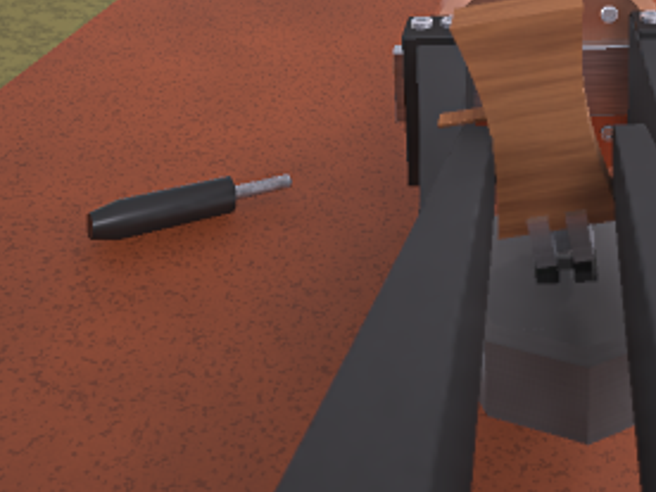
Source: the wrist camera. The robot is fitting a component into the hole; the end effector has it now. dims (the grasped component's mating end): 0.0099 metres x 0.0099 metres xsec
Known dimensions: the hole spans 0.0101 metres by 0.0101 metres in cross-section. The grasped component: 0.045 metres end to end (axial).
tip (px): [565, 245]
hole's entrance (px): [565, 261]
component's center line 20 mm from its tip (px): [544, 145]
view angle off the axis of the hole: 53°
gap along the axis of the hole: 3.3 mm
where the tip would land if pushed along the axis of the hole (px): [565, 262]
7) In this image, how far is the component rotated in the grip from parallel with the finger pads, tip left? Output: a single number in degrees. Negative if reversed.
-10
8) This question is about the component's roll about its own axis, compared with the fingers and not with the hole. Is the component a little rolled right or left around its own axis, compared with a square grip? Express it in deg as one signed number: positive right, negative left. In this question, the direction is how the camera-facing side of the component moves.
0
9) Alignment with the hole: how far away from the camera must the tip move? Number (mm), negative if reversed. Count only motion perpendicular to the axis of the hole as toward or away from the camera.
0.1
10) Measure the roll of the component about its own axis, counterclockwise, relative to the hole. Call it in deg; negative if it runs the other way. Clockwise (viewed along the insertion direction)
-3
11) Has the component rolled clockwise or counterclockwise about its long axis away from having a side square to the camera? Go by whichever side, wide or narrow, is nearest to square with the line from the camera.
clockwise
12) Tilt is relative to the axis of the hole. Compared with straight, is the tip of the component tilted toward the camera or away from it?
The tip is tilted 2° away from the camera.
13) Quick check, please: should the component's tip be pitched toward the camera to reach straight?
Yes
